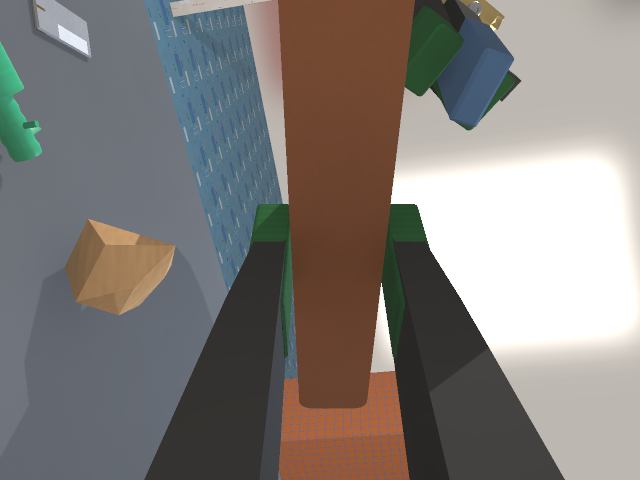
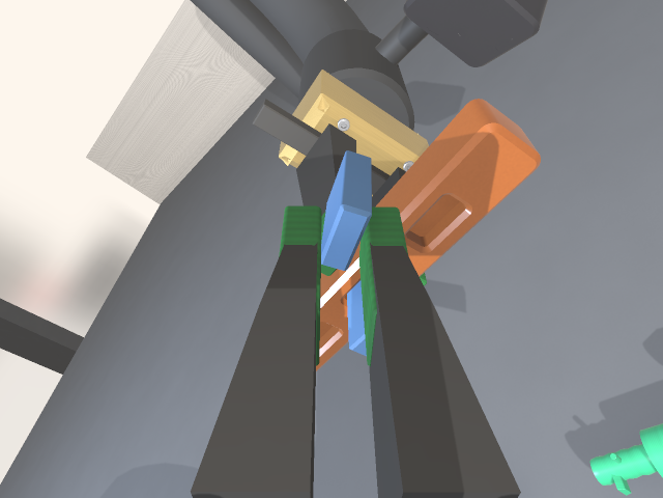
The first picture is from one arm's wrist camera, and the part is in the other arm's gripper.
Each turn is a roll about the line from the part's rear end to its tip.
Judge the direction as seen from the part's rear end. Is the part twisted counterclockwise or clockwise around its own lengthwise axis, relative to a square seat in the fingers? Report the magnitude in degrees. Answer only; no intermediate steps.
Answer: 16.4° clockwise
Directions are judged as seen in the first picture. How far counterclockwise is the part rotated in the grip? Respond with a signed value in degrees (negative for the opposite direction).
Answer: 16.4
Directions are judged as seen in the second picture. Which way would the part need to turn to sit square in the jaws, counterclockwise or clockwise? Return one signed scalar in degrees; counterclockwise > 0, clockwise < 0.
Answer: 16.4
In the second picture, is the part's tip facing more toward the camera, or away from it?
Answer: away
